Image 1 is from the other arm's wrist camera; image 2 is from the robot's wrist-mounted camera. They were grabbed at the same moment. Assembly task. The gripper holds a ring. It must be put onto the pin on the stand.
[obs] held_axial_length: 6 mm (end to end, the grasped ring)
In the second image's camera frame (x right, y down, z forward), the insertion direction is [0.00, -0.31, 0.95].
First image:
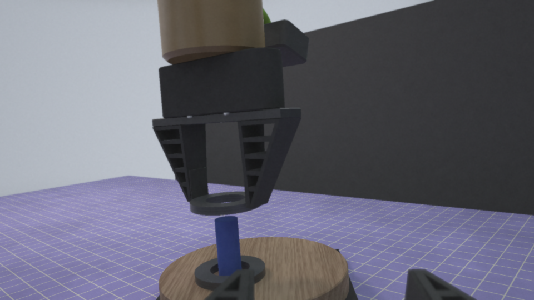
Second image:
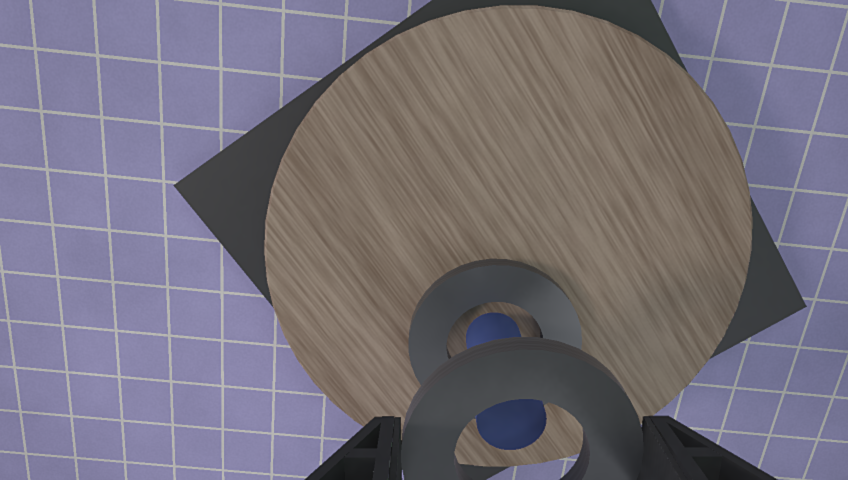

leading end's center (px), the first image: [226, 206]
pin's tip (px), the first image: [226, 218]
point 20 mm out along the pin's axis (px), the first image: [223, 190]
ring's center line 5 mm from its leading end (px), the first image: [225, 199]
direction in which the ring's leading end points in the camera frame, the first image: [0.07, 0.99, 0.09]
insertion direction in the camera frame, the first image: [0.07, 0.99, 0.09]
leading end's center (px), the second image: [518, 440]
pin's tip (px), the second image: [511, 420]
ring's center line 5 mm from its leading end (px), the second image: [521, 455]
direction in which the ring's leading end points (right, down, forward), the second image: [0.00, -0.31, 0.95]
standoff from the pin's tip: 8.6 mm
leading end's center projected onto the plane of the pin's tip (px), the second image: [512, 416]
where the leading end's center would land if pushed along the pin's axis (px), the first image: [227, 218]
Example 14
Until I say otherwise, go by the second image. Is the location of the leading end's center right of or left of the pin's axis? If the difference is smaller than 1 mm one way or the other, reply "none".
none
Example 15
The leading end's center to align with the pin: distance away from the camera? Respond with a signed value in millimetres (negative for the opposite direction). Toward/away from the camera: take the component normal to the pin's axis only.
1.0
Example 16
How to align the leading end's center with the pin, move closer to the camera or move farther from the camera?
farther
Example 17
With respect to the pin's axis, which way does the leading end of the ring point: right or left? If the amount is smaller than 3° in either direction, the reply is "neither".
neither
